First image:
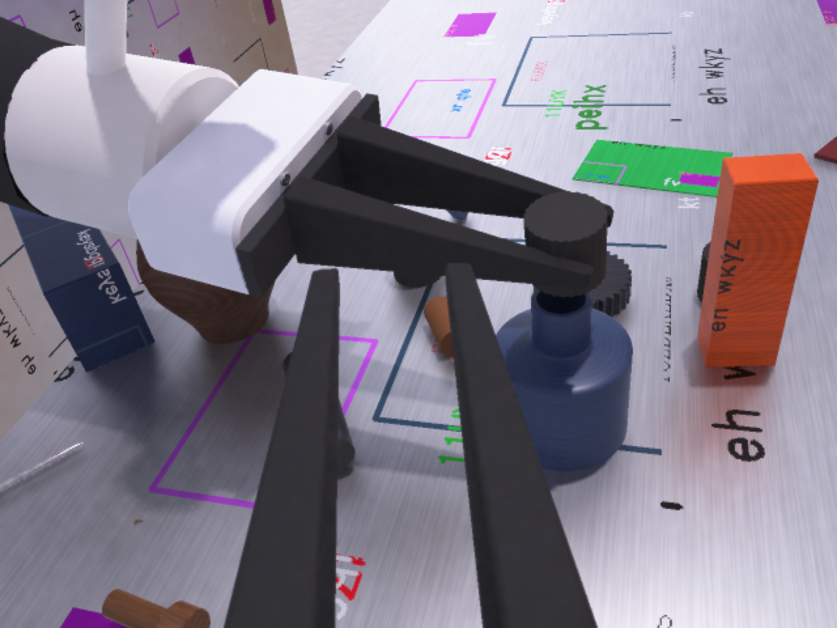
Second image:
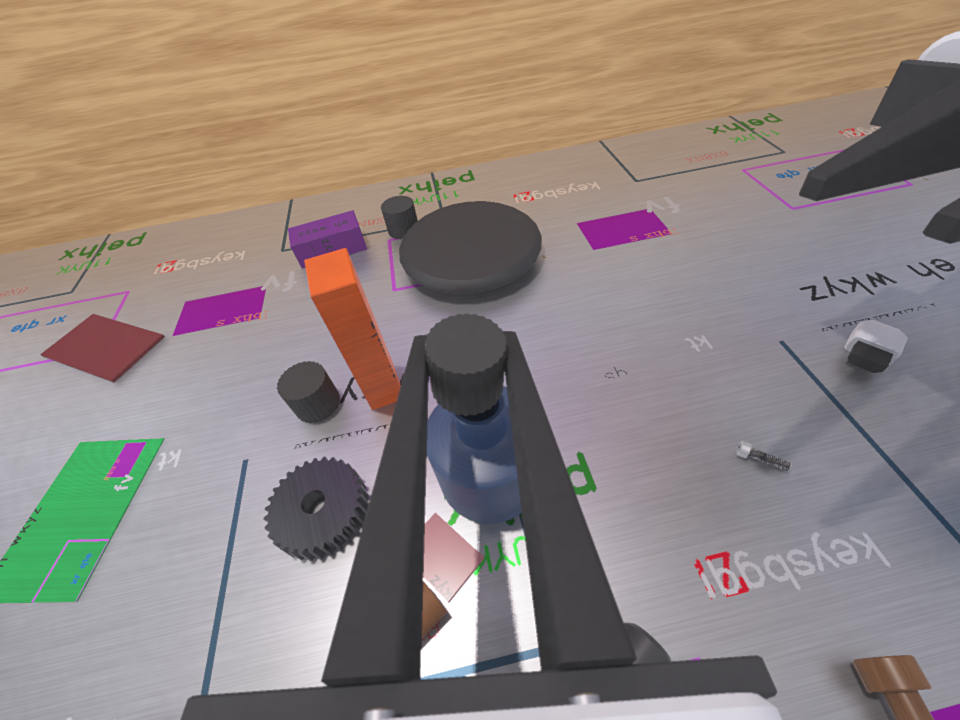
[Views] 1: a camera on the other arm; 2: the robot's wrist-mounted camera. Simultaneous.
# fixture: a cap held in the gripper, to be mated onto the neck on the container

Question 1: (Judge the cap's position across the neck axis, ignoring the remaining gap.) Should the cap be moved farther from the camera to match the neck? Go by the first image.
No

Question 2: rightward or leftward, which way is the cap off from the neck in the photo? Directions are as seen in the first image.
rightward

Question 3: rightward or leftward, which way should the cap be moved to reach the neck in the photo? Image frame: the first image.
leftward

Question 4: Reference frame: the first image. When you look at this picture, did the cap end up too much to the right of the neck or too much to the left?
right

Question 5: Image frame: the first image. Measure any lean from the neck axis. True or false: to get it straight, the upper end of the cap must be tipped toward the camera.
False

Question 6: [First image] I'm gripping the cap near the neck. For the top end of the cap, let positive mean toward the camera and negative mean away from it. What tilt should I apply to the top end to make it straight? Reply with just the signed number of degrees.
-5.2
